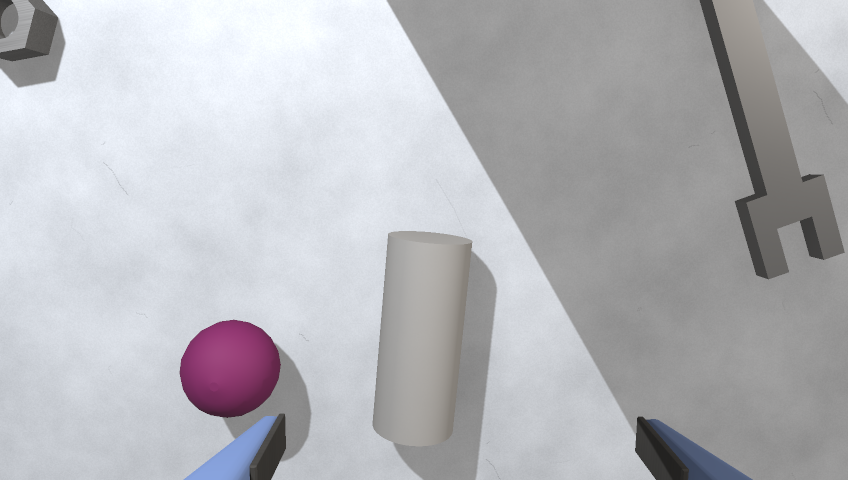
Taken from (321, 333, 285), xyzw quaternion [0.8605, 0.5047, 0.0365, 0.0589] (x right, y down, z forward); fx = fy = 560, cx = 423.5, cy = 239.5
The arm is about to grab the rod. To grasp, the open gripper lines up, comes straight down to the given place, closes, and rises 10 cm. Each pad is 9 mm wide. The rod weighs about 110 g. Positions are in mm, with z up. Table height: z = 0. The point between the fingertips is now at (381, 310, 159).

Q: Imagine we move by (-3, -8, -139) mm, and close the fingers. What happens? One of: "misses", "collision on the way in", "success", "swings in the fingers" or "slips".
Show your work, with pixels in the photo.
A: Open fingertips: (337, 296) and (510, 298)
Their height above the table: 19 mm
Way in: clear.
The fingers overlap it by 21 mm from their tips.
Width at the pads: 40 mm
Once gripped, the pads press on it head-on.
Weight: about 110 g
Center of mass: (421, 333), 18 mm horizontally from the middle of where it's gripped
The pads can hold that.
Answer: success
